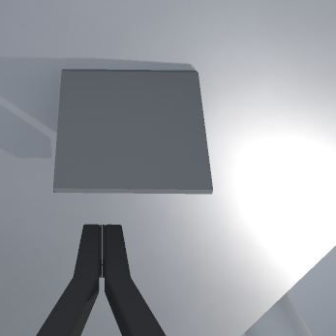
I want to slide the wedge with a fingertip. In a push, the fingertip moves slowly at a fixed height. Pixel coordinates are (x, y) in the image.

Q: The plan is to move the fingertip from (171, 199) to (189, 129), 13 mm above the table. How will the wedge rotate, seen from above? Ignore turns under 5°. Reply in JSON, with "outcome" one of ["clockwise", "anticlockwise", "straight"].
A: {"outcome": "anticlockwise"}
